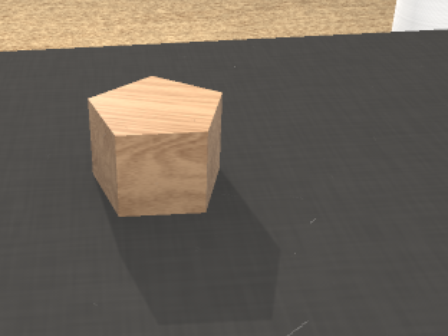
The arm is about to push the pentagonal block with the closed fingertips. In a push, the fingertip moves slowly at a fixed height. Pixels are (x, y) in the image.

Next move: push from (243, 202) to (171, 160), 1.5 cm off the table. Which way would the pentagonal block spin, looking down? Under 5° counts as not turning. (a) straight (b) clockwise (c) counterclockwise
a
